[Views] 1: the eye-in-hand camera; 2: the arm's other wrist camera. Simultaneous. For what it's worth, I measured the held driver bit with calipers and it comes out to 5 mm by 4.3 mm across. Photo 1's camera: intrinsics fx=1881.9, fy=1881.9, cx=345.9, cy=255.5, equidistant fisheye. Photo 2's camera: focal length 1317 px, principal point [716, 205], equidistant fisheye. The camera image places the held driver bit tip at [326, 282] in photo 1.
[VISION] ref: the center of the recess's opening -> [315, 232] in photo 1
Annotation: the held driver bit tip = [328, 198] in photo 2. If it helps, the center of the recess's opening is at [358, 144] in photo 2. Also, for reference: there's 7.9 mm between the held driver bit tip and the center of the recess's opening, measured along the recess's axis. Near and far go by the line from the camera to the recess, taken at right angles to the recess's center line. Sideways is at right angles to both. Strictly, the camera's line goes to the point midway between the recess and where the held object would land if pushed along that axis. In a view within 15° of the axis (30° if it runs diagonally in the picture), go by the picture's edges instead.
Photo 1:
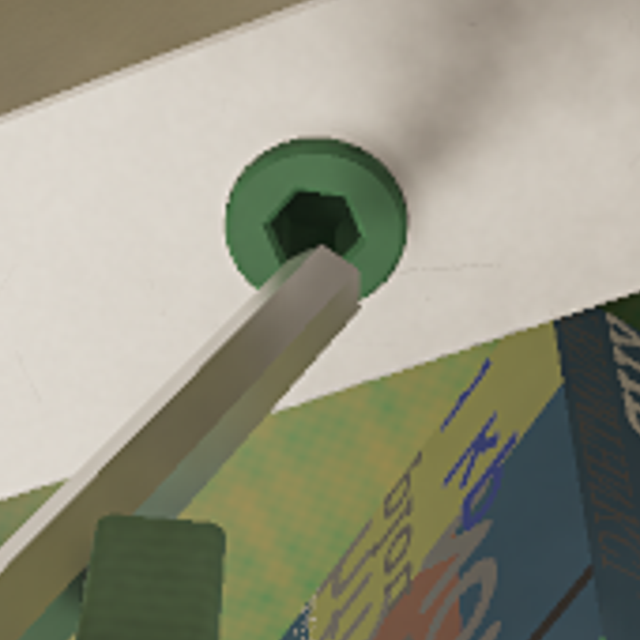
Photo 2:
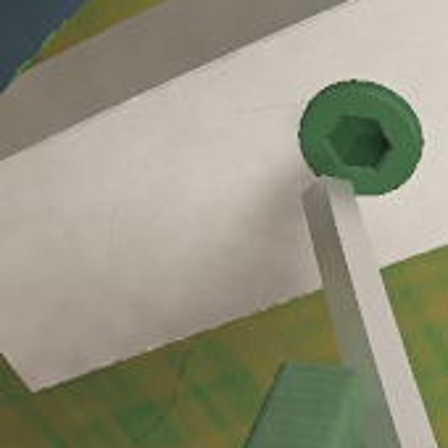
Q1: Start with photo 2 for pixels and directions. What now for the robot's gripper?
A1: Swing the held driver bit's back end 19° left and 11° away from the camera, pivoting on its tip. Twist it 18° counterclockwise, as seen from its back end. Move the held driver bit 1.0 mm towards the camera. Then slide it straight in.
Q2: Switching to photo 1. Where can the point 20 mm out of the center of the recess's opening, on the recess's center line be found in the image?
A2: [302, 399]
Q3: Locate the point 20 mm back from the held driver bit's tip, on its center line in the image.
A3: [163, 455]
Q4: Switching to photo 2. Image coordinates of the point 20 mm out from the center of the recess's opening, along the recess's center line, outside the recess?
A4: [301, 277]
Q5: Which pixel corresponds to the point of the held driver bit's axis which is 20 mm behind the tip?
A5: [367, 337]
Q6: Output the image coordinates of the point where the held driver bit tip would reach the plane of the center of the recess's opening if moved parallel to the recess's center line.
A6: [349, 151]
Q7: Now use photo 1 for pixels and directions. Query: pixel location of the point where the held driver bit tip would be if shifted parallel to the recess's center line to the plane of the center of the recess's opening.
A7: [330, 223]
